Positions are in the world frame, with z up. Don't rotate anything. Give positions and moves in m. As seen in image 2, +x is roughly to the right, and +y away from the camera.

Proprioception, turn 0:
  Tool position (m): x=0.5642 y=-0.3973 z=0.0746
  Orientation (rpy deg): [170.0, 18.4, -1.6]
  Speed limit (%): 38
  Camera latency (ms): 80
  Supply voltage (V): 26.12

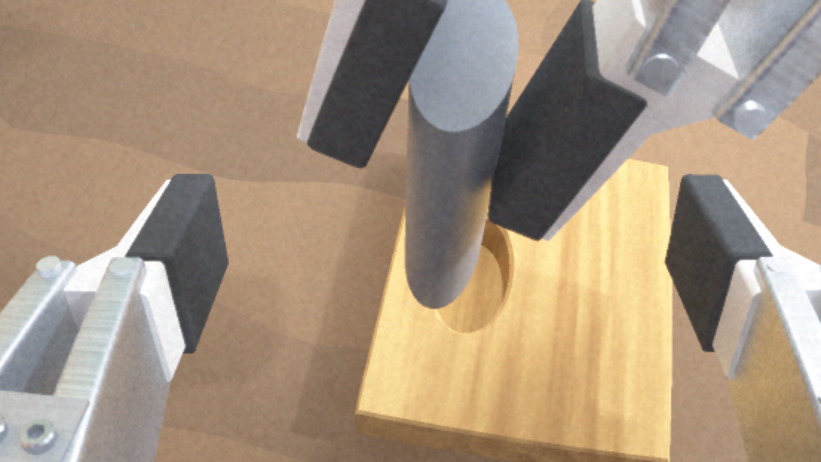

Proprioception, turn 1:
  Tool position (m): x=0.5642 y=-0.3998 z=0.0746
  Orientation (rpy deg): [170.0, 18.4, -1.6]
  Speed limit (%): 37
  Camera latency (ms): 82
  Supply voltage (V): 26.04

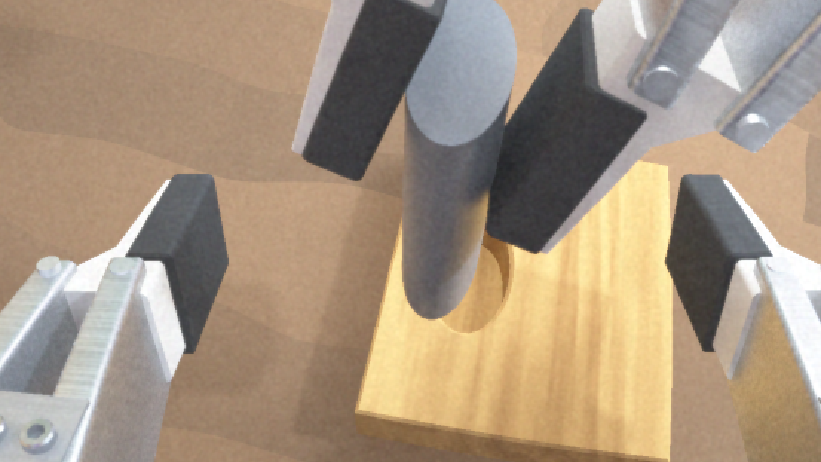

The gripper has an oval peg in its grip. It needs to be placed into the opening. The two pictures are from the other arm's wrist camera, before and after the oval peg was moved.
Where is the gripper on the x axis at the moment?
0.5642

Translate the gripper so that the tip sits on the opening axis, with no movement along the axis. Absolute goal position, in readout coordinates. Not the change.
x=0.5713 y=-0.3863 z=0.0746

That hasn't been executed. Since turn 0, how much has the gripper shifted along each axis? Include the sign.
x=0.0000 y=-0.0025 z=0.0000
